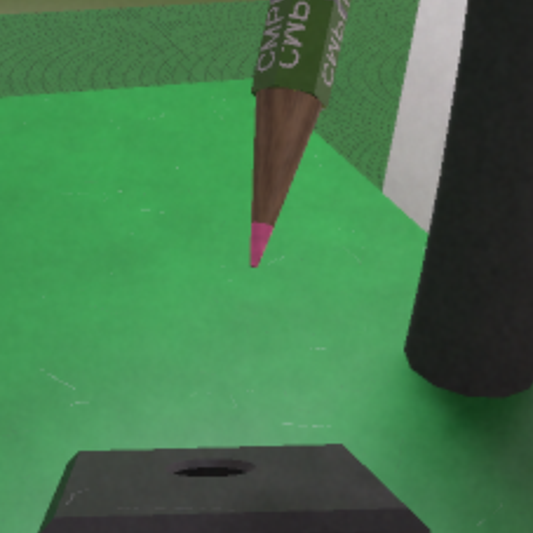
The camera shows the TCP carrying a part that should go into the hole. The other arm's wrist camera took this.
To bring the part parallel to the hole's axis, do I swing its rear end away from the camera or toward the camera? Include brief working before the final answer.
If it were straight, the part would be seen about 90° from end-on
It's seen about 100° from end-on
Its rear end leans 100 - 90 = 10° away from the camera, so its leading end points toward the camera
Final answer: toward
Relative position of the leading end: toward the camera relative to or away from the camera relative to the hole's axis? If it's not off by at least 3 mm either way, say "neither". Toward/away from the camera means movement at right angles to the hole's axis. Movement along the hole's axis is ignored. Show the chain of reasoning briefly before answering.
Leading end at (253, 266), hole at (210, 467)
Gap along the axis ≈ 24.6 mm
Pushed straight in, it lands at (254, 479)
Its miss has a component of 12.0 px toward the camera
Scale that way ≈ 1.69 px/mm
Offset = 12.0 / 1.69 = 7.1 mm
Final answer: toward
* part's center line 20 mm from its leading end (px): (291, 87)
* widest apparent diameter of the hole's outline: 76 px
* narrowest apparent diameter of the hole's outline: 15 px
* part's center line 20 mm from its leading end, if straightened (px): (253, 76)
